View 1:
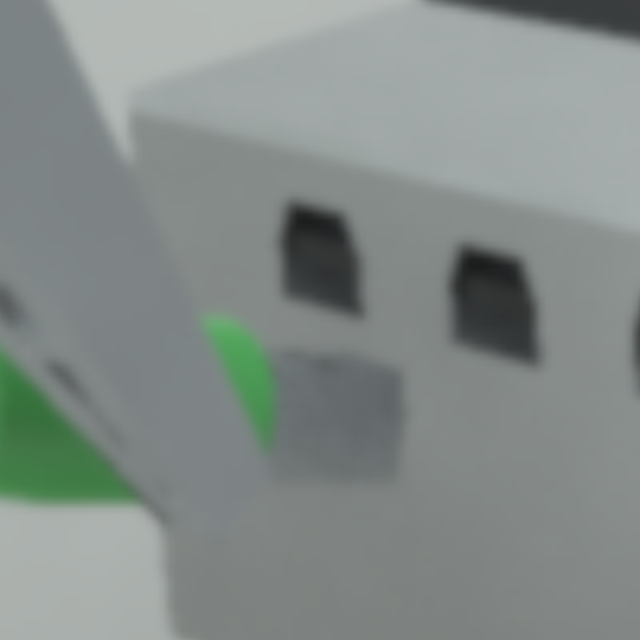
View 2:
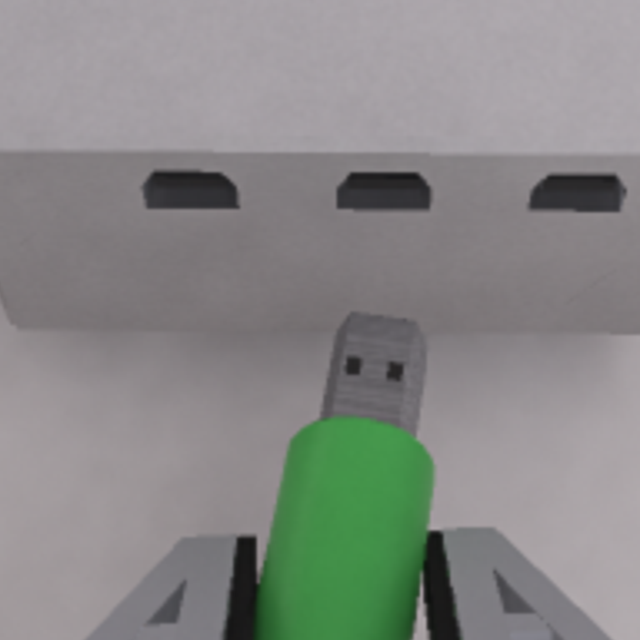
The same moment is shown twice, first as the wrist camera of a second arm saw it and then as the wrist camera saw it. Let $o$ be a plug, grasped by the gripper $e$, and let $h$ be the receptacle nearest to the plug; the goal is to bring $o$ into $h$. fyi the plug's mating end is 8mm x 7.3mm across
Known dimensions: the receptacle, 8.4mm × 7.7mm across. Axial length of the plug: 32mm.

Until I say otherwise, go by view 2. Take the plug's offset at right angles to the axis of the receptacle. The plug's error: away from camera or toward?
Away from the camera.

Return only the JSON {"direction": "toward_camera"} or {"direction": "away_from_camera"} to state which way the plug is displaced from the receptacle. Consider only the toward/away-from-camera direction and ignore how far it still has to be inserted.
{"direction": "away_from_camera"}

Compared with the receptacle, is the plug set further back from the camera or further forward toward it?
Further back

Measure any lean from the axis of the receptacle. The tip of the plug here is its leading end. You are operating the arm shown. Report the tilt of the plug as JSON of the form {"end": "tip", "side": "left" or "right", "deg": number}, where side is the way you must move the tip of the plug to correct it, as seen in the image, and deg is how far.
{"end": "tip", "side": "left", "deg": 8}

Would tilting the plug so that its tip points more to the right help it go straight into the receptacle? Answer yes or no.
no

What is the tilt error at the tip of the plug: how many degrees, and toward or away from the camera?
17° away from the camera

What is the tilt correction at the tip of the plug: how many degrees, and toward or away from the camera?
17° toward the camera
